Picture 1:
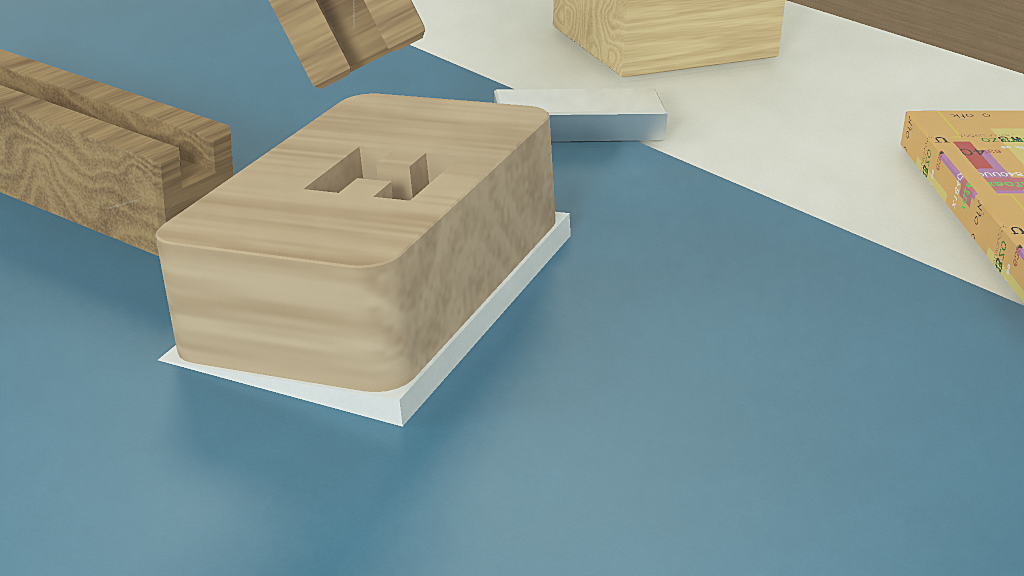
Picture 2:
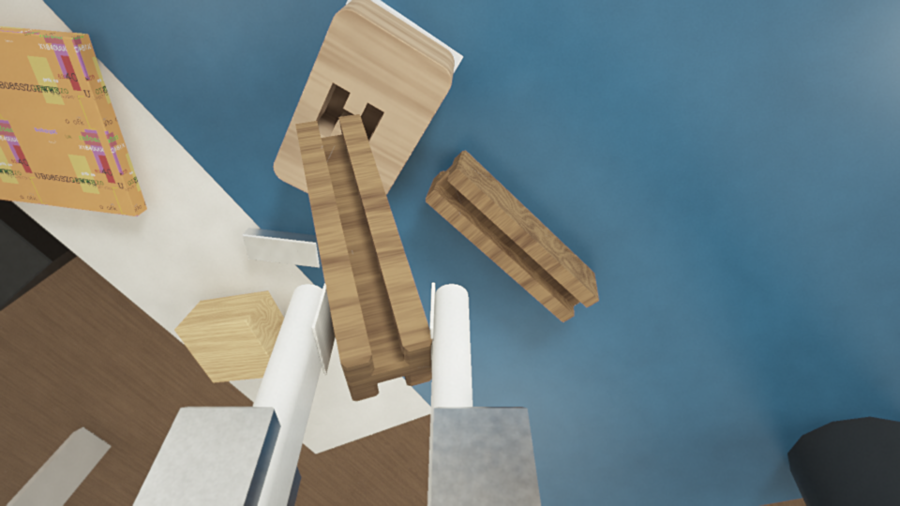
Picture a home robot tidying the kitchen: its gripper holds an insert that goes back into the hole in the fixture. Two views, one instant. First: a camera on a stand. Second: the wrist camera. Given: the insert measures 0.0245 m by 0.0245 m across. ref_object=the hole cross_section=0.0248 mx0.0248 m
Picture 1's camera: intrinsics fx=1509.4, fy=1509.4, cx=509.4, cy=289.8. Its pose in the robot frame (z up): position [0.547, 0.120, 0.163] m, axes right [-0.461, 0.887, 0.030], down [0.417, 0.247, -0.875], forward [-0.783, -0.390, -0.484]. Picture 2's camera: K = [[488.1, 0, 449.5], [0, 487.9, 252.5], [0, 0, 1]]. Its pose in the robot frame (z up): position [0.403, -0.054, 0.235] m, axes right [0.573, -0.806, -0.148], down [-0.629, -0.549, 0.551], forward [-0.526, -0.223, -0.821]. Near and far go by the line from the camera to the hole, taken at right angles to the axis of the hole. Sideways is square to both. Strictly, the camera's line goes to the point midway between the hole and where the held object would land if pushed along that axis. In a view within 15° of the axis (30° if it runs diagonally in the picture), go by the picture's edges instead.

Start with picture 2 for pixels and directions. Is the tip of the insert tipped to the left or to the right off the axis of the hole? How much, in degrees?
25° left
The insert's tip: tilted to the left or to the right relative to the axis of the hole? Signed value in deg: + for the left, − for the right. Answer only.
25
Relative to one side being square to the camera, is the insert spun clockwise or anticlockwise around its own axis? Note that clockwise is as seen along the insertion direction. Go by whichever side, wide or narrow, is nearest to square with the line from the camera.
clockwise
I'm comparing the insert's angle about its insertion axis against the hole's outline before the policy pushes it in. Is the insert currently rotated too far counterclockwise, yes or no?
Yes.
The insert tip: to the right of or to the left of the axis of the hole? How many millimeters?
1 mm left
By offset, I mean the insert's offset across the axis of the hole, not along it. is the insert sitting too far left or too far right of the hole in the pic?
too far left
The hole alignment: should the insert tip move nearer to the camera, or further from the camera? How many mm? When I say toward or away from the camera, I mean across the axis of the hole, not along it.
0 mm
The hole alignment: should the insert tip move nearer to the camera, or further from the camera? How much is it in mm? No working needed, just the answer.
0 mm
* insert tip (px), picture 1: (373, 60)
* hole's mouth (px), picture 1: (383, 172)
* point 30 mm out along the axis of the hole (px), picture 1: (368, 34)
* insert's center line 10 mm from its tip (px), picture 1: (350, 15)
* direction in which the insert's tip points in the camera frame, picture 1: [0.44, 0.87, 0.22]
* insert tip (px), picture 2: (332, 142)
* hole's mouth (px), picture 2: (347, 120)
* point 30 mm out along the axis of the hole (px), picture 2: (330, 149)
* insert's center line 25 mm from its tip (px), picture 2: (342, 183)
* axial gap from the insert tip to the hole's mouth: 25 mm
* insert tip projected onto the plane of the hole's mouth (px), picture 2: (346, 119)
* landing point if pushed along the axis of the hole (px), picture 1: (386, 173)
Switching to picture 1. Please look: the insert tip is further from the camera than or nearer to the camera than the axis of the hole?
nearer
